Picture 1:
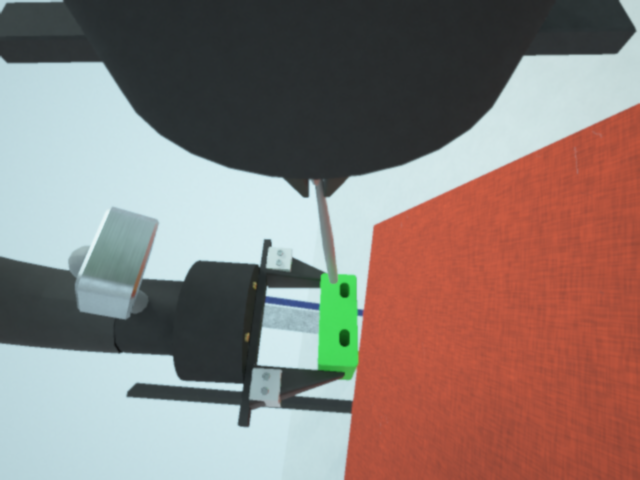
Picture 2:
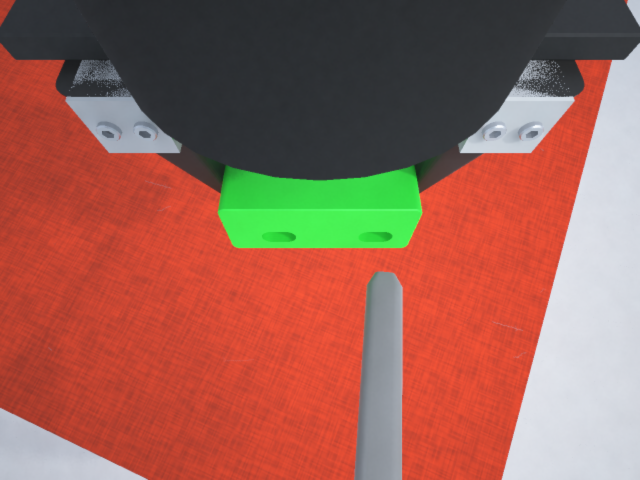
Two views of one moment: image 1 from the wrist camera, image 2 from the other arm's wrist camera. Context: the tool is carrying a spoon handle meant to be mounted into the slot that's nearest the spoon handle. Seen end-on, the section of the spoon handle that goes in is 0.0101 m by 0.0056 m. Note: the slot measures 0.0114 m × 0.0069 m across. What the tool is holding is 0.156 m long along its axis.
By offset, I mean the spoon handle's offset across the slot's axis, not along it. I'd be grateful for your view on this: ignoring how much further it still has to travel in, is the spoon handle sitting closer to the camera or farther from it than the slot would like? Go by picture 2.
closer
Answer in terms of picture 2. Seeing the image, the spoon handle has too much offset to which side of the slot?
The right
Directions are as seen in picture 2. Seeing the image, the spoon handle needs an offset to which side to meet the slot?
The left
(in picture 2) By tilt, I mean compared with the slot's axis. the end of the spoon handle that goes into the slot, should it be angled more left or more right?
left
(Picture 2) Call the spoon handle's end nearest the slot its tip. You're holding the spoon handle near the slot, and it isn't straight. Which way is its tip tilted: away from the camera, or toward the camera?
away
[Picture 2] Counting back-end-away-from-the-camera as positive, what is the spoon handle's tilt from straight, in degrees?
-6 degrees
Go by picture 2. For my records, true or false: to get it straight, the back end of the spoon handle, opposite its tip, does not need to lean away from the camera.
False
